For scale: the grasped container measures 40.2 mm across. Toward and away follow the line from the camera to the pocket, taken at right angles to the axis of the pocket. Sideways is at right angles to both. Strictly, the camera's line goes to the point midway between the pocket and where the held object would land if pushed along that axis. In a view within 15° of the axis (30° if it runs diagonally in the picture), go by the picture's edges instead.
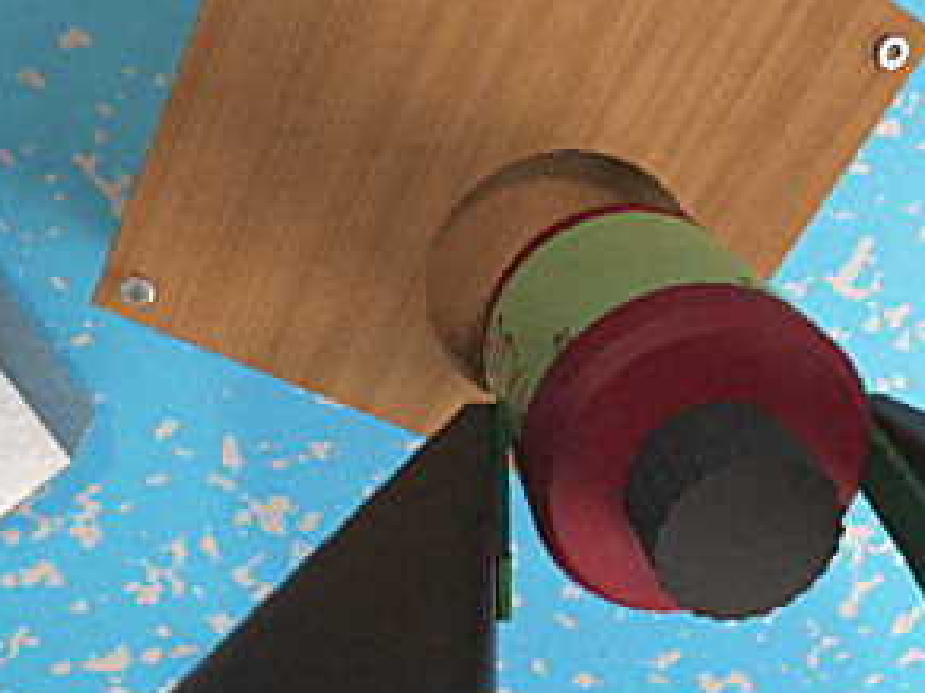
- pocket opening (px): (563, 288)
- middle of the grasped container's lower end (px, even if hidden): (611, 331)
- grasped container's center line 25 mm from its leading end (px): (660, 405)
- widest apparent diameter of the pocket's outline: 278 px
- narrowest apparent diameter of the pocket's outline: 253 px
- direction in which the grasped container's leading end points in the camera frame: [-0.16, -0.45, 0.88]
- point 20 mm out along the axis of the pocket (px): (588, 343)
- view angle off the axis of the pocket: 24°
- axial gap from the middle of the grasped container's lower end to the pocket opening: 9.0 mm
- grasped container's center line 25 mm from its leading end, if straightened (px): (653, 412)
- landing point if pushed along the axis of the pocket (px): (599, 307)
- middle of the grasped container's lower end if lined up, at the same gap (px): (574, 311)
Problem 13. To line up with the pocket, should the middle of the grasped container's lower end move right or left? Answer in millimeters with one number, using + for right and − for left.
-3.7
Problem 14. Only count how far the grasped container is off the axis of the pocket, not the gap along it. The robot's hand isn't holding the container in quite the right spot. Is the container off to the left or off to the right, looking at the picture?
It's off to the right.
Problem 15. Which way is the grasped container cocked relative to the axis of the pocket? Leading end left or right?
left
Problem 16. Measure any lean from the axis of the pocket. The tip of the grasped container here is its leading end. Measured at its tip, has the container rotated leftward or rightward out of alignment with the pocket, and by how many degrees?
Leftward, 3°
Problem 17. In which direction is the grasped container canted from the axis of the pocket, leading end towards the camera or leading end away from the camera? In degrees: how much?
1° away
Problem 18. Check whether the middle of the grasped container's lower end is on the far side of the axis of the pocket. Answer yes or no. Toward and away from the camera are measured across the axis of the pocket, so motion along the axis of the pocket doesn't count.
yes
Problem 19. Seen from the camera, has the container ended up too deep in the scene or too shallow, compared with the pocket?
Too deep
